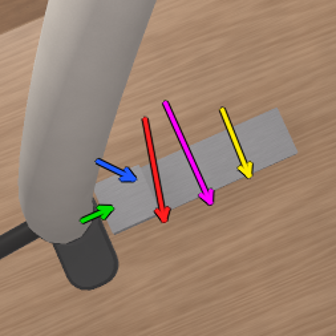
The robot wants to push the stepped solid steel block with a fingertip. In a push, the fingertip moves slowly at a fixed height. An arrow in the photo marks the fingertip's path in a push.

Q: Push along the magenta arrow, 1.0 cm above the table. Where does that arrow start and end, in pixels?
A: From (165, 102) to (210, 202)

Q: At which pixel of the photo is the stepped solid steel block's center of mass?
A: (171, 181)

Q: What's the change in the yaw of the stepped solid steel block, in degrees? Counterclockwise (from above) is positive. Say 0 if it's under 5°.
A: -43
